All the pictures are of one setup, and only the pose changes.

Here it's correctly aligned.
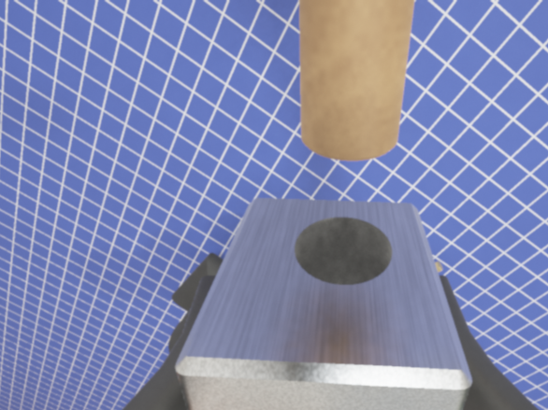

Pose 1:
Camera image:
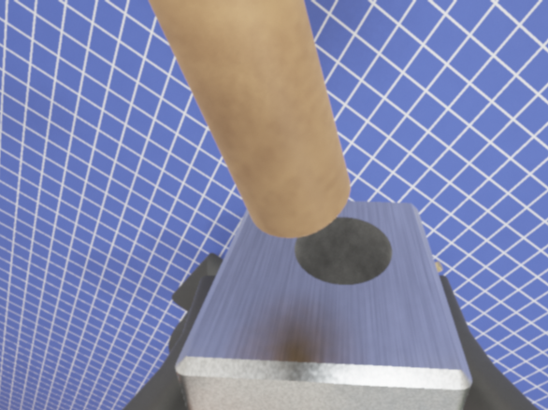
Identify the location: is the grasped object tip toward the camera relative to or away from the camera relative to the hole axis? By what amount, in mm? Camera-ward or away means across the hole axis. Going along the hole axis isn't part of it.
Toward, 10.7 mm
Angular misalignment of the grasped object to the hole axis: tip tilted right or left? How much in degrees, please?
Right, 16 deg
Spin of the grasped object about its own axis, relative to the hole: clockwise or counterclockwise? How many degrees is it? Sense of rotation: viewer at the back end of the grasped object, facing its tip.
Counterclockwise, 11 deg
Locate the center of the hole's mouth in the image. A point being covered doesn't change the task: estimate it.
[343, 246]
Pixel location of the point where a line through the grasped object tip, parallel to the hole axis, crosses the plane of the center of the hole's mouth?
[301, 277]

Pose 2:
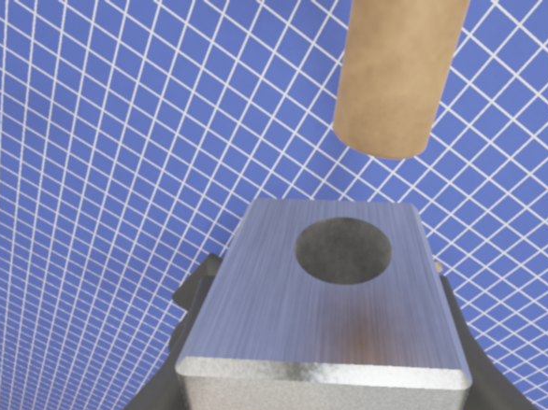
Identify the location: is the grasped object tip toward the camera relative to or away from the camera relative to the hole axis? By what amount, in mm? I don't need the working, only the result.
Away, 1.6 mm
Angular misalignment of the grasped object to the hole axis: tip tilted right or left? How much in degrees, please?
Left, 8 deg
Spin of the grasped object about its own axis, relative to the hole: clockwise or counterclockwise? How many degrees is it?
Clockwise, 1 deg
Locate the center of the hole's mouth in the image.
[343, 246]
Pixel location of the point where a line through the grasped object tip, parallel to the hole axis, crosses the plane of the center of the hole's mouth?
[368, 244]

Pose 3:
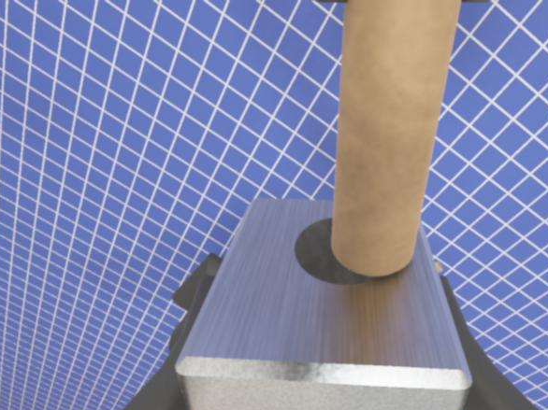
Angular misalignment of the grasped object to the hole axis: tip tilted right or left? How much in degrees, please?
Left, 1 deg
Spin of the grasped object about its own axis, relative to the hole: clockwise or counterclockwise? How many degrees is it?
Clockwise, 6 deg
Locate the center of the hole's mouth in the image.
[343, 246]
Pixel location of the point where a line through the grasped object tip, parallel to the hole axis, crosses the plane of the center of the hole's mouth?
[371, 247]

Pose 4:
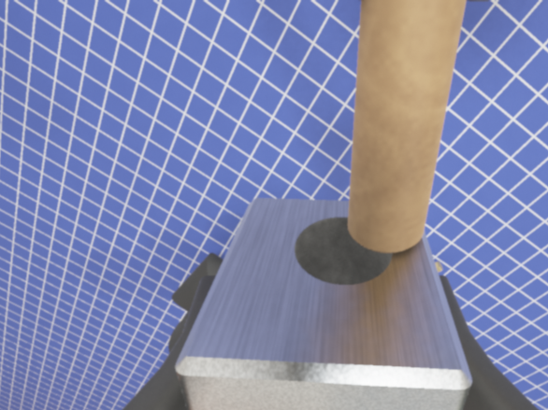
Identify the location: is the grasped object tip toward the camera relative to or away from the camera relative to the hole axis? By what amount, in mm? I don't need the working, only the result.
Away, 8.7 mm
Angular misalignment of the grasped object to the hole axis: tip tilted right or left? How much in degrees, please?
0 deg
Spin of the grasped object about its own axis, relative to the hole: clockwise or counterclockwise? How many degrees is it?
Clockwise, 7 deg
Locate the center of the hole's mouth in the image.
[343, 246]
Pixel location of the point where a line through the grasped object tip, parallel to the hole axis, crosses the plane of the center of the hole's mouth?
[385, 228]

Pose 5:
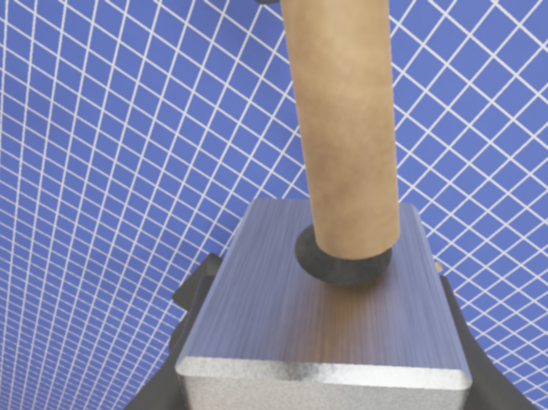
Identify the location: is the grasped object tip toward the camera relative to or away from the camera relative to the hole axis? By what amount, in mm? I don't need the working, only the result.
Toward, 0.1 mm
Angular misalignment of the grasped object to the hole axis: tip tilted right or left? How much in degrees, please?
Right, 9 deg
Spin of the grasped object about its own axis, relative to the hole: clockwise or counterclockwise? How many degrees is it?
0 deg
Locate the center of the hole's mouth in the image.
[343, 246]
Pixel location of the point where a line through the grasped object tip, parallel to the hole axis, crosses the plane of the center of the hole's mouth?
[356, 247]

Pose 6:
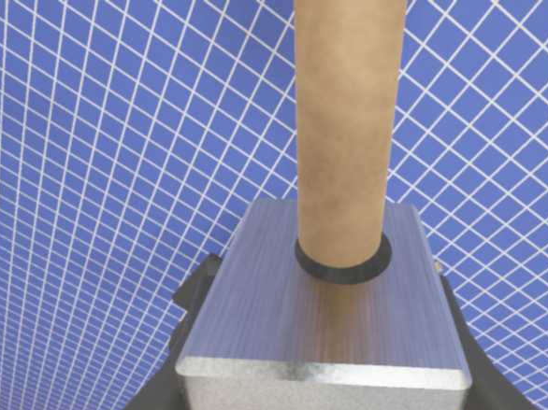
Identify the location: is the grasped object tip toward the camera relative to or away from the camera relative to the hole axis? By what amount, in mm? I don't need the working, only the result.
Away, 1.0 mm
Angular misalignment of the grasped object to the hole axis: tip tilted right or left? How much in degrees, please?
0 deg
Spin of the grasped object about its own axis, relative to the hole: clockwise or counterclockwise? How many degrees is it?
0 deg
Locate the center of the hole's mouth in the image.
[343, 246]
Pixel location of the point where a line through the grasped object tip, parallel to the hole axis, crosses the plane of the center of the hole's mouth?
[338, 243]

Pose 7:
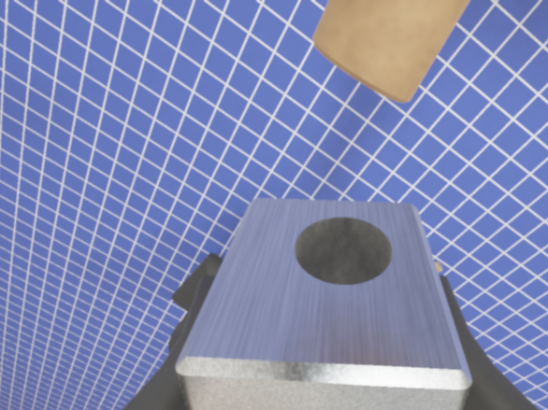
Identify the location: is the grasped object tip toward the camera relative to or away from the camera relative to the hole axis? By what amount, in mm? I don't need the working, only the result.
Toward, 2.3 mm
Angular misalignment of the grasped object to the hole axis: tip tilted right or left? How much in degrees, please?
Left, 26 deg
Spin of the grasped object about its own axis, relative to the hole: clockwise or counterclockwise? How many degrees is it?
Counterclockwise, 13 deg
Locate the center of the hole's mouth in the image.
[343, 246]
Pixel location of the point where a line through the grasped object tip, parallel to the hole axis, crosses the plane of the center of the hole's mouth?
[347, 253]
